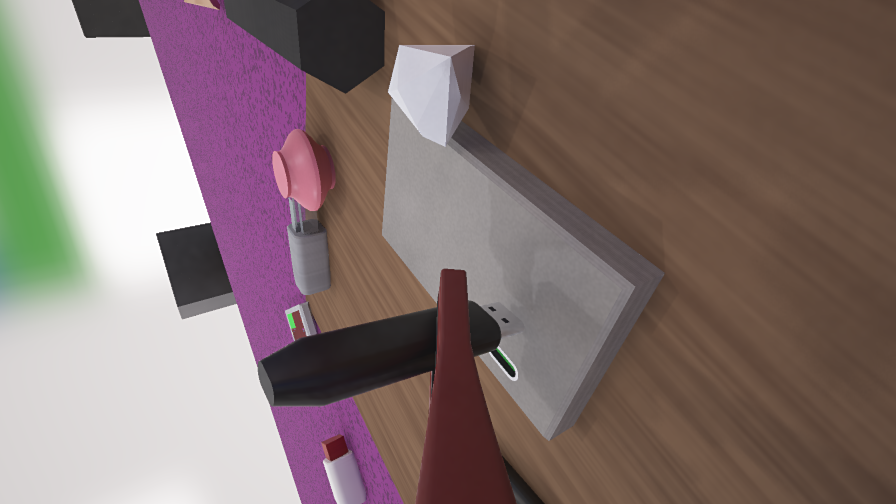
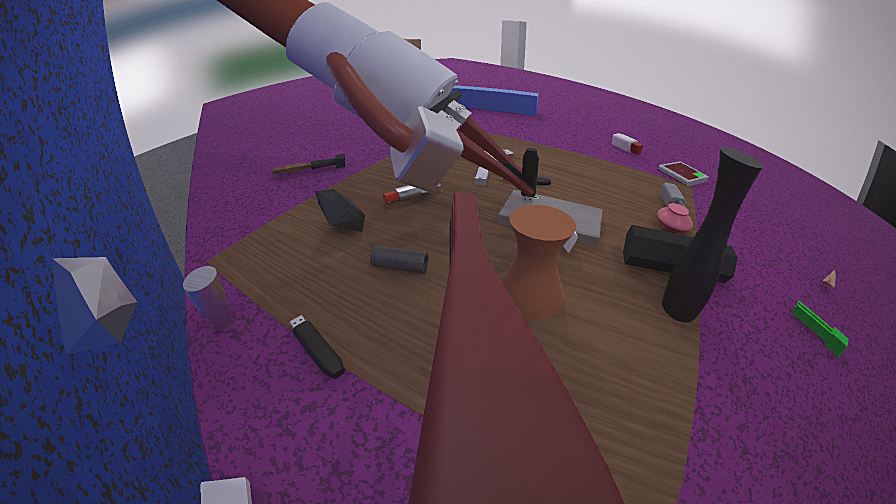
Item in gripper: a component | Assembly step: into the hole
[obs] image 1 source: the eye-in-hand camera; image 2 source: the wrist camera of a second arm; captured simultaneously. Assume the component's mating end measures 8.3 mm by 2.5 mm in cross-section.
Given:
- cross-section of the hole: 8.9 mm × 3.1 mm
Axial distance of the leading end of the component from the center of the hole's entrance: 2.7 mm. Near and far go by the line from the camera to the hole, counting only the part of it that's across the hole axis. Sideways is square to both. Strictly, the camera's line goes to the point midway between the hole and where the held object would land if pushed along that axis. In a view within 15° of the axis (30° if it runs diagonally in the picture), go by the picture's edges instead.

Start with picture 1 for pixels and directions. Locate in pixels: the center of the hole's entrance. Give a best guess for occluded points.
[502, 359]

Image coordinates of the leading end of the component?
[509, 316]

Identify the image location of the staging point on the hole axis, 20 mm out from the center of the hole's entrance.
[420, 398]

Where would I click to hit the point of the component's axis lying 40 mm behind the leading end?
[298, 374]

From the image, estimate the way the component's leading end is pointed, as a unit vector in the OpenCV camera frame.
[0.79, -0.11, 0.60]

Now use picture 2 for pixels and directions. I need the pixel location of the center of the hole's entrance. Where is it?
[531, 196]

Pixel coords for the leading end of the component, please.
[527, 201]

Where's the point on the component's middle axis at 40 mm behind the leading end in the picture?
[531, 155]

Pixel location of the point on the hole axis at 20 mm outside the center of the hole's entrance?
[534, 173]

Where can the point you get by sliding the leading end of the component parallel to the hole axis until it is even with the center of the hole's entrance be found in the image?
[527, 205]

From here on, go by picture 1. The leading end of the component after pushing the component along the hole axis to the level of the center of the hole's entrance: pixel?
[520, 312]

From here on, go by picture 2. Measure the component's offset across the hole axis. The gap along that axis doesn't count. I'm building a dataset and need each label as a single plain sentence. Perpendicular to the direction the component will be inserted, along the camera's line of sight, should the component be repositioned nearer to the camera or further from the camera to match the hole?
It should be repositioned further from the camera.

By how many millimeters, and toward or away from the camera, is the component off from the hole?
14.6 mm toward the camera.

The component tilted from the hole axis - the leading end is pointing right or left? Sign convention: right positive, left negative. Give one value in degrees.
2

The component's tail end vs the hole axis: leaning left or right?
Left

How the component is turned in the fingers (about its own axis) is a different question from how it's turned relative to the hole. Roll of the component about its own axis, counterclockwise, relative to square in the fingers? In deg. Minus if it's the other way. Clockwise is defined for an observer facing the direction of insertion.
0

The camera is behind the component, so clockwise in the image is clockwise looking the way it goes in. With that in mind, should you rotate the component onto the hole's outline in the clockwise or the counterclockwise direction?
Rotate it in the clockwise direction.

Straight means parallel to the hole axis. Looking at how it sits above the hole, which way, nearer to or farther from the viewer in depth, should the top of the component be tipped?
Away from the viewer

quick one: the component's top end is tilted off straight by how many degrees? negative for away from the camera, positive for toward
+10°

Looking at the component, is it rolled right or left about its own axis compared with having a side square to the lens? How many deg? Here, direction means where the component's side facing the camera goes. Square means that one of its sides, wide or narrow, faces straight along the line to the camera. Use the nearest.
Unclear from this view: probably between 12° left and 30° right. A closer look or another angle would help.

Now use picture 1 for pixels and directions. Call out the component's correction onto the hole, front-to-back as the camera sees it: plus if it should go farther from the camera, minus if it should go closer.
+13.1 mm

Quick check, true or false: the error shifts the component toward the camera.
True

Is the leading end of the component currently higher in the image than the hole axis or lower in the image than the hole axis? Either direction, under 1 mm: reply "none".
Higher
